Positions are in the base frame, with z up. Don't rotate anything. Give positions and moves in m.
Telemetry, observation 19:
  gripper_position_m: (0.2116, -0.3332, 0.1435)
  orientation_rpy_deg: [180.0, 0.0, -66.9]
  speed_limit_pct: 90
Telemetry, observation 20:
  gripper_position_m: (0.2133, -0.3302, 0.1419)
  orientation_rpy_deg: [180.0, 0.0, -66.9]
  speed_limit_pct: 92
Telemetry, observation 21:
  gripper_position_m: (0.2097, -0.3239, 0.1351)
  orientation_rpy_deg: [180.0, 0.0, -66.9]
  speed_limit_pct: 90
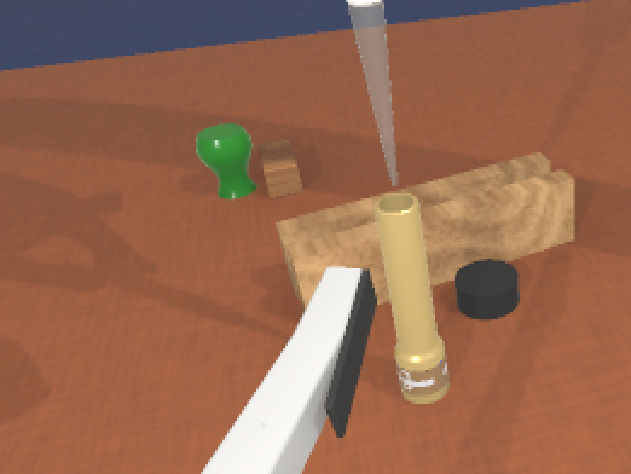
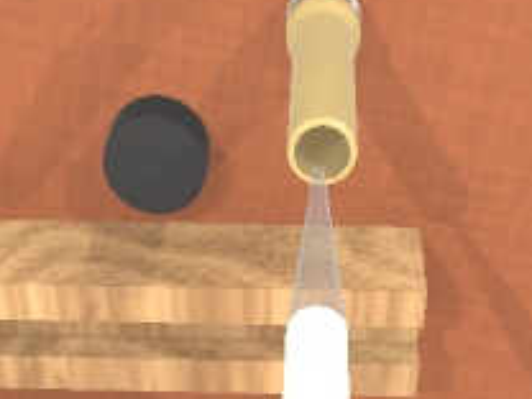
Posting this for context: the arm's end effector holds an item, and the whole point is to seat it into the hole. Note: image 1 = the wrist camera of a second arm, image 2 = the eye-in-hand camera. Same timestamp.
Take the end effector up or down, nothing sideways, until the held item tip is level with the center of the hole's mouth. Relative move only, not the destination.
(0.0000, 0.0000, -0.0060)
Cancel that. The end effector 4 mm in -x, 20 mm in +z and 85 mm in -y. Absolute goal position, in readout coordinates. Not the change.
(0.2057, -0.4089, 0.1551)
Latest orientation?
[180.0, 0.0, -66.9]
